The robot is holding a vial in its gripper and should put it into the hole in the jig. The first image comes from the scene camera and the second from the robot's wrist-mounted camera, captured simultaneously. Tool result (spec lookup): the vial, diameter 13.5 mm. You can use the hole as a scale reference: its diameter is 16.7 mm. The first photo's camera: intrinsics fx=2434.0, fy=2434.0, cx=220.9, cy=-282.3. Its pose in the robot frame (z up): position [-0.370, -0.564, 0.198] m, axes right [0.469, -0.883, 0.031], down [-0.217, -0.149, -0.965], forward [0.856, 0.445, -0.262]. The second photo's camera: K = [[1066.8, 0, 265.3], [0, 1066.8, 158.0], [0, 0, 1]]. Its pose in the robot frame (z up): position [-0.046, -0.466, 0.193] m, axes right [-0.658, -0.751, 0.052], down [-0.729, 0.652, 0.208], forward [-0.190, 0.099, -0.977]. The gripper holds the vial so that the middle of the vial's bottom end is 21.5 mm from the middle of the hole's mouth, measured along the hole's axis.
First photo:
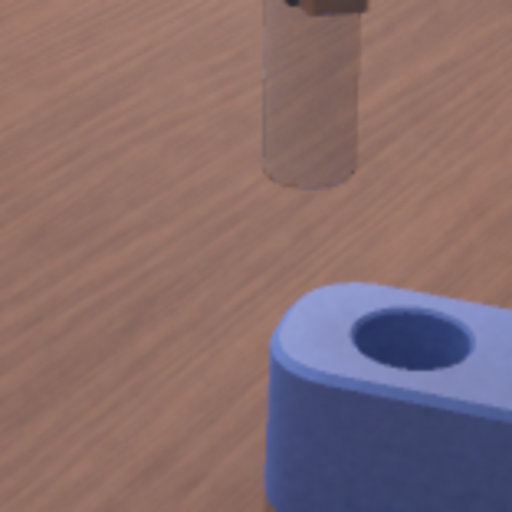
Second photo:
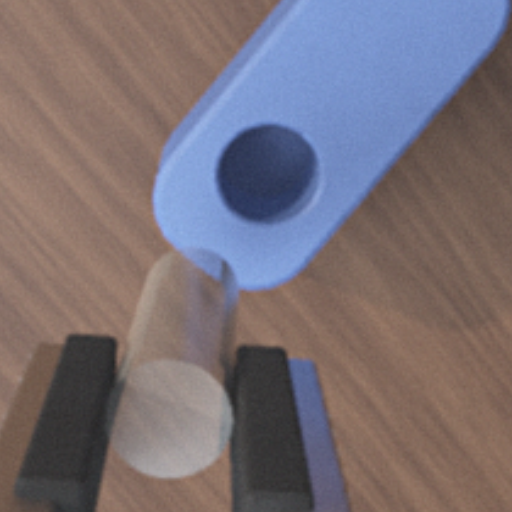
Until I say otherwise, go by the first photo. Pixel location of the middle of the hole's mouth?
x=412, y=337
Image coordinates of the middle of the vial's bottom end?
x=308, y=172
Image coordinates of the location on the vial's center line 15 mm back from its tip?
x=310, y=72
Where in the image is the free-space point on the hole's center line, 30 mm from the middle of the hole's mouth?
x=424, y=142
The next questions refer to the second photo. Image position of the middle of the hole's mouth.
x=269, y=175
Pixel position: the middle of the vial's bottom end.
x=192, y=289
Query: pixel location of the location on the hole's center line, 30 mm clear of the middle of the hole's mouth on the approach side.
x=282, y=225
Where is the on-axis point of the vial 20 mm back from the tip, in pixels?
x=183, y=341
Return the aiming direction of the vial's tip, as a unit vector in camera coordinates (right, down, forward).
[-0.01, -0.21, 0.98]
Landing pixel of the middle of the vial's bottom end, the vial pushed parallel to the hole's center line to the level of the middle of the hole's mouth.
x=194, y=246
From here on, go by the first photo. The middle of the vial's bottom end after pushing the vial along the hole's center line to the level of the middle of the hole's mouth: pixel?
x=302, y=309
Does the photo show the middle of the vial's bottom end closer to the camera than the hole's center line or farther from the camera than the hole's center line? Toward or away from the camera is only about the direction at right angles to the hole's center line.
farther
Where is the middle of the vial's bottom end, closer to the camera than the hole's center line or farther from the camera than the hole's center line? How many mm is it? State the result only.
6 mm farther
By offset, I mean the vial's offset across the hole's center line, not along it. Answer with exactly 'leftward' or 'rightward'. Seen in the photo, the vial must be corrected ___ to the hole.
rightward
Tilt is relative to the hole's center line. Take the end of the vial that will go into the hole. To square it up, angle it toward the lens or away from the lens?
Away from the lens
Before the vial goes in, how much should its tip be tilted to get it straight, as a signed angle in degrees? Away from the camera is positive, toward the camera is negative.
+2°
